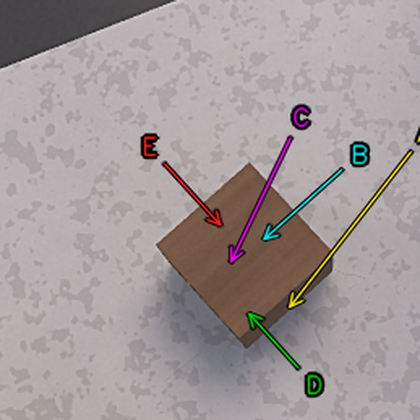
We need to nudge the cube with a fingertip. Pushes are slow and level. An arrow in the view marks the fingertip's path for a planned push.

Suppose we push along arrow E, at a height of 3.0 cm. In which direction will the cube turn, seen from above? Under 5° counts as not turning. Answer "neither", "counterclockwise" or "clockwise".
neither
